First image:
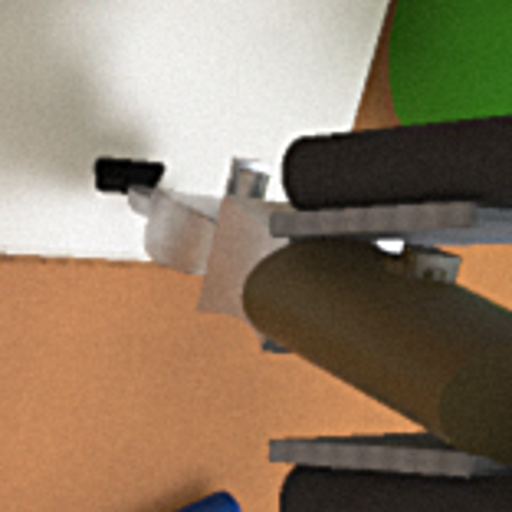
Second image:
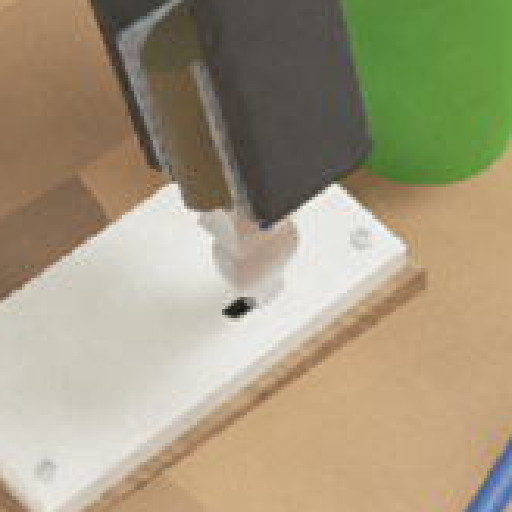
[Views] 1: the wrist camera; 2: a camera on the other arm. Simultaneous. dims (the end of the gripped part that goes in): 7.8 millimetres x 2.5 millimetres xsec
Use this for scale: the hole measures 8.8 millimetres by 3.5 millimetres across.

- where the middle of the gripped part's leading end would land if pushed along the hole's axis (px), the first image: (151, 197)
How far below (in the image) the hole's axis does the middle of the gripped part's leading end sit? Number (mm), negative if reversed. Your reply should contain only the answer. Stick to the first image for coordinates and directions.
0.6
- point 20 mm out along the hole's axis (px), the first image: (255, 250)
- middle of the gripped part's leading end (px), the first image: (157, 200)
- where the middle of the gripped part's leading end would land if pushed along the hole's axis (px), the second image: (268, 299)
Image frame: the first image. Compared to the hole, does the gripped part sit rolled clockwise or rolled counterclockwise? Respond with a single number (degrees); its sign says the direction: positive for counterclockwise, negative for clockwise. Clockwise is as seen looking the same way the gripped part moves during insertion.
0
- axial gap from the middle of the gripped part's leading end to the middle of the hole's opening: 0.9 mm
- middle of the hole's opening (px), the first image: (127, 176)
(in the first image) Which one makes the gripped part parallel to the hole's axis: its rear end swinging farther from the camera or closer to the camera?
farther
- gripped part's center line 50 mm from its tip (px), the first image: (481, 375)
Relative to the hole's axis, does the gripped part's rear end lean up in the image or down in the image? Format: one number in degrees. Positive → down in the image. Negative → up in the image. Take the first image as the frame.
-1
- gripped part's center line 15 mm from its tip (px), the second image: (252, 235)
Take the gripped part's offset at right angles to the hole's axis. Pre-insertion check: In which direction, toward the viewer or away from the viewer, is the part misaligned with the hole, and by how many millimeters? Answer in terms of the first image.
Away from the viewer, 4.0 mm
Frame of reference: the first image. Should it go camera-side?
Yes.
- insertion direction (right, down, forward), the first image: [-0.63, -0.43, 0.64]
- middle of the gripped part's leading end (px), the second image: (268, 295)
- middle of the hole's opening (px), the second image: (245, 304)
